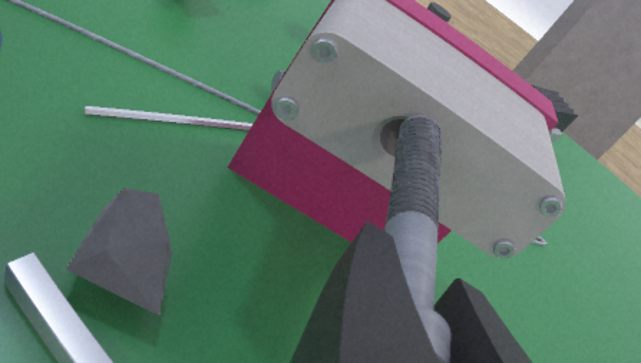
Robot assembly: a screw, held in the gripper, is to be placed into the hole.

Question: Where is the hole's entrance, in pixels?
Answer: (401, 142)
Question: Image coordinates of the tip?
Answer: (420, 132)
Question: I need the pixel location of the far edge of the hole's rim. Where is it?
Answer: (398, 161)
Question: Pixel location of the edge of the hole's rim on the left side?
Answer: (379, 138)
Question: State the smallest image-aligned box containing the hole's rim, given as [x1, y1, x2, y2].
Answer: [378, 122, 423, 161]
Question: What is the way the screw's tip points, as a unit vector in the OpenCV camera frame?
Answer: [0.17, -0.66, 0.73]
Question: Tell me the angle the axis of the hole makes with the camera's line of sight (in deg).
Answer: 30°
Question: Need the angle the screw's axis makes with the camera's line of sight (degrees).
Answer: 32°
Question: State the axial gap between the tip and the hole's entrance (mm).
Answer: 1 mm
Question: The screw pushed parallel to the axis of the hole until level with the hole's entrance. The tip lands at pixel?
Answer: (420, 130)
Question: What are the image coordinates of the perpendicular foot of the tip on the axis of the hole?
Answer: (400, 145)
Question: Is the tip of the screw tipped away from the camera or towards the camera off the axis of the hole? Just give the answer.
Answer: Towards
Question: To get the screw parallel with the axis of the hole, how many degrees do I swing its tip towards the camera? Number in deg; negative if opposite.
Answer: -4
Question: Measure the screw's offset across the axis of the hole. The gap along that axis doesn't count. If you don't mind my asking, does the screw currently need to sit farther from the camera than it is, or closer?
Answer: farther
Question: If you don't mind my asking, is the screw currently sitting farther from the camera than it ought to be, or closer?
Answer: closer
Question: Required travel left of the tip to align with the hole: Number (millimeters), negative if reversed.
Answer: 5
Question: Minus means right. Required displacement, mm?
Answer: 5 mm
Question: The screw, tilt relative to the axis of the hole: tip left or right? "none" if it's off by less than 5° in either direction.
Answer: none
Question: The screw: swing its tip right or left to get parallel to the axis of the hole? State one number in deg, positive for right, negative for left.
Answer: 1
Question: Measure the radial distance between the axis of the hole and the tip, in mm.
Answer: 7 mm
